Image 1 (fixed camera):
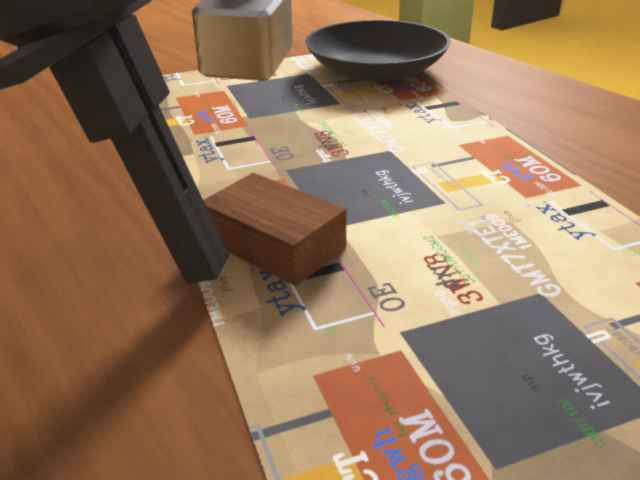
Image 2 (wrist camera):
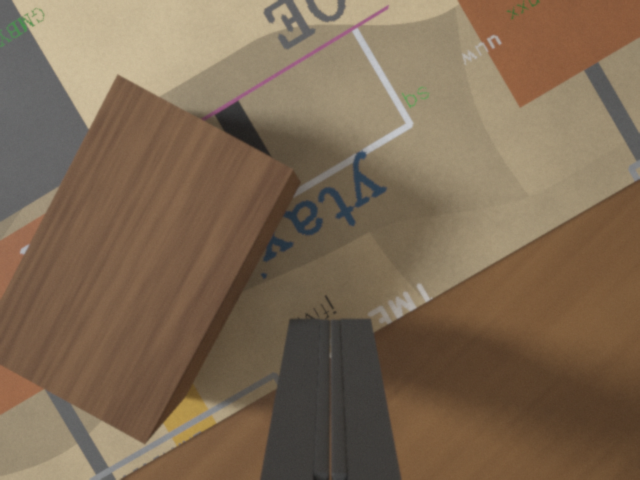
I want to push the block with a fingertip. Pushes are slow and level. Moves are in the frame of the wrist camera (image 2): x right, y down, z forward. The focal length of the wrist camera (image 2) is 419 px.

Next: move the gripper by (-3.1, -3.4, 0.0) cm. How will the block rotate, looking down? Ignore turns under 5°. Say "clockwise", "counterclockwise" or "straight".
counterclockwise

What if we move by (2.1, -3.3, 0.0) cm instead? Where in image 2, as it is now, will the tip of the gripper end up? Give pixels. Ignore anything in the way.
(423, 202)

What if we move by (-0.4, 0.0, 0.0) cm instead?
(314, 348)

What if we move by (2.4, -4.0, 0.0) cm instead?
(436, 171)
